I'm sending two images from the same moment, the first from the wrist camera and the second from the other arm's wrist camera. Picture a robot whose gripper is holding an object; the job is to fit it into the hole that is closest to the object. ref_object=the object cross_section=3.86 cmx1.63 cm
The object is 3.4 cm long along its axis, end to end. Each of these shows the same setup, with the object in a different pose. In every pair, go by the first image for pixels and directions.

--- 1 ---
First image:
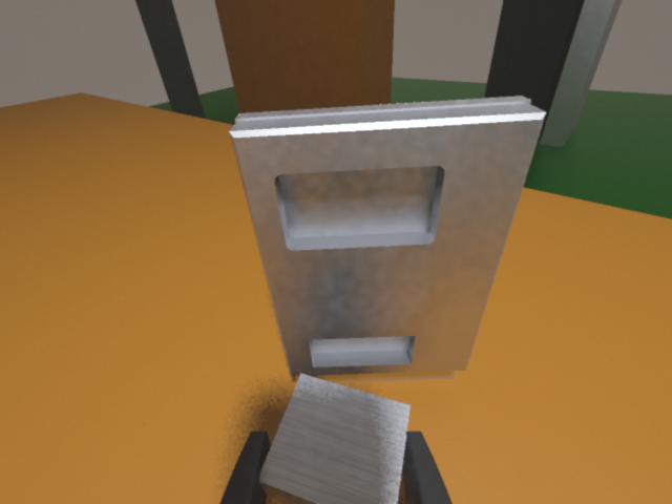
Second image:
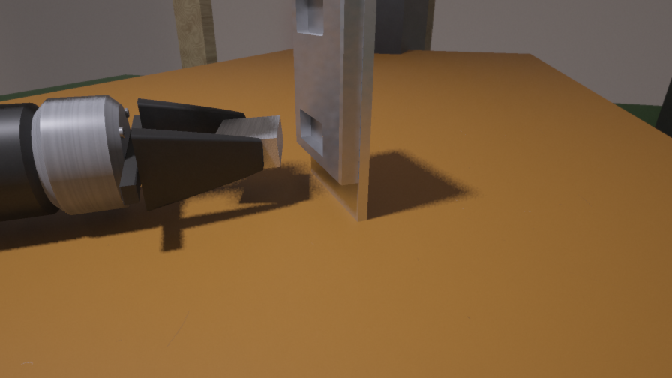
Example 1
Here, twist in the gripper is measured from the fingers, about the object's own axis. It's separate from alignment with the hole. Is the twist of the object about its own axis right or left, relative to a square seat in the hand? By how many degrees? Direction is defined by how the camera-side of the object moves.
Left, 1°
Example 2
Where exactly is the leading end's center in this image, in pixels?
(353, 399)
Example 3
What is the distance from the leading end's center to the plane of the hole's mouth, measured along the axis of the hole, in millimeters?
16.5 mm

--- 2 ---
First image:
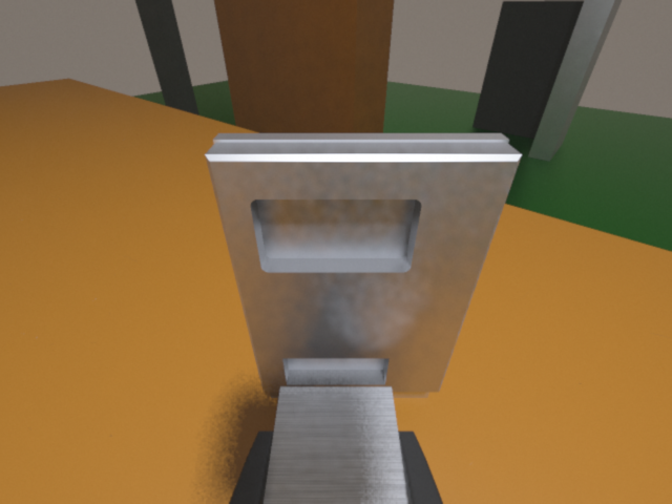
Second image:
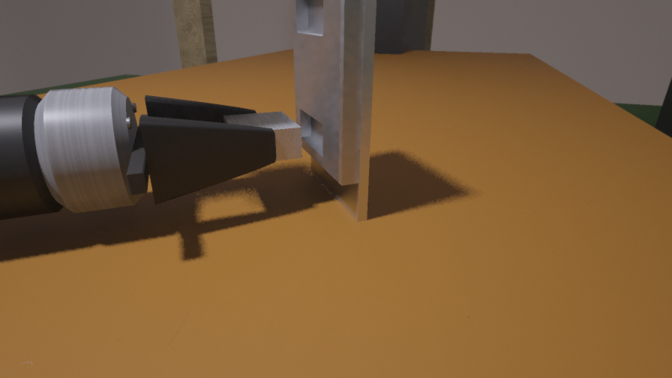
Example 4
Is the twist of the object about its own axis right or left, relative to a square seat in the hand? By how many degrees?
0°
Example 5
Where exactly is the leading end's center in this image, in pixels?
(335, 399)
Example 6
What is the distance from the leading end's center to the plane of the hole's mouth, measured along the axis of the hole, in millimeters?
11.1 mm

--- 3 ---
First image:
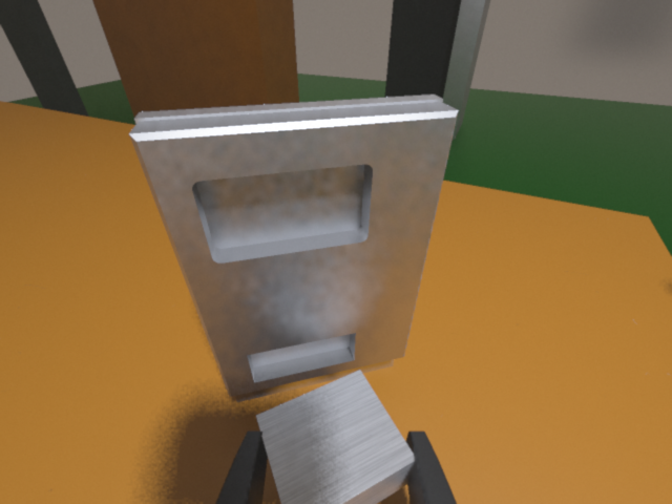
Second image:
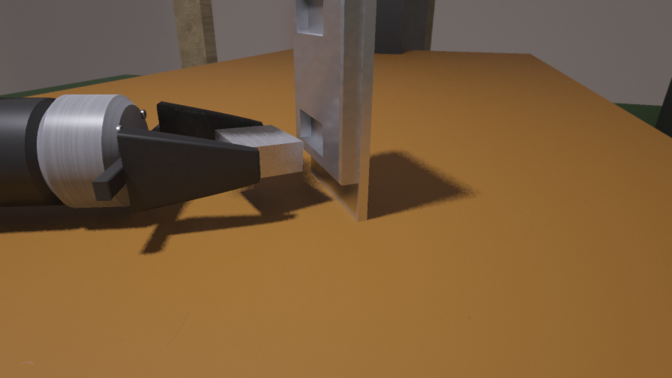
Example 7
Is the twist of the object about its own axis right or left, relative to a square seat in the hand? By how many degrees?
Left, 1°
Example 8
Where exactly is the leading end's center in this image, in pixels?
(312, 404)
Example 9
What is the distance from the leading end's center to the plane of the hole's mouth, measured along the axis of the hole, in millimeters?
14.3 mm
